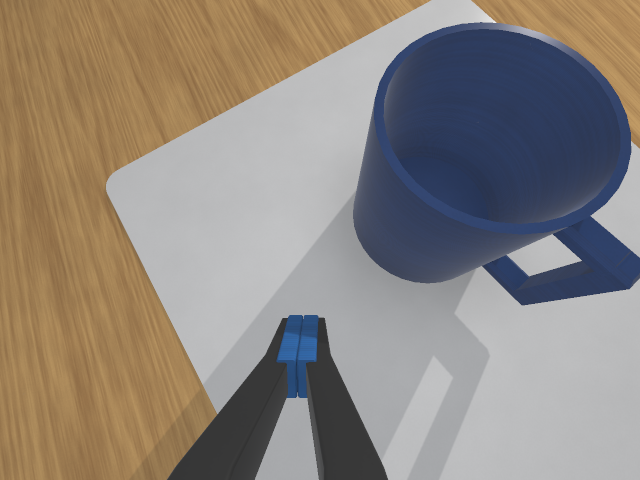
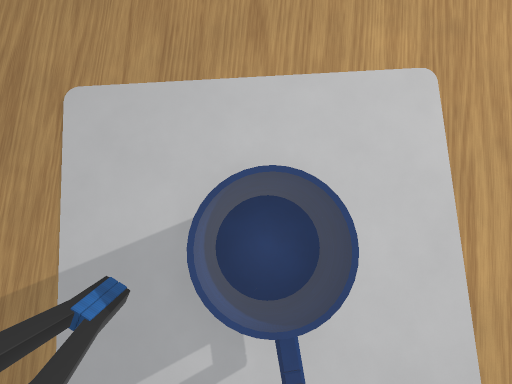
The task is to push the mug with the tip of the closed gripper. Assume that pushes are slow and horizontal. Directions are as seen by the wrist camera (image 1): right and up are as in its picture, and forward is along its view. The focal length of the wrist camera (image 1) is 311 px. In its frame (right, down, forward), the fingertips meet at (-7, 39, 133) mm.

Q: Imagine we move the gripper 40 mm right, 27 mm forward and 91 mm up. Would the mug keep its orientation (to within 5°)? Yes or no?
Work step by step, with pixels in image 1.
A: The push goes from (303, 330) to (384, 137).
In image 1, it goes mostly up.
The center of mass is at (451, 194). Projected to the push's height, it's at (459, 186).
The push's line passes left of the center of mass.
Pushing up, left of the center of mass, turns it clockwise.
Answer: No
